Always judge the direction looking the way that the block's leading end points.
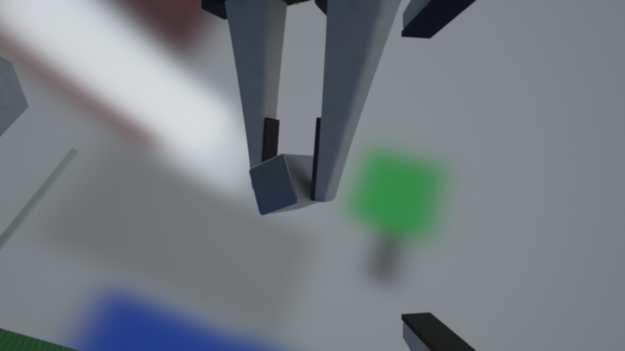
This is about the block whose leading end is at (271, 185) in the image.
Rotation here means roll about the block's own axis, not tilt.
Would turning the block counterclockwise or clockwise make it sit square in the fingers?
Counterclockwise
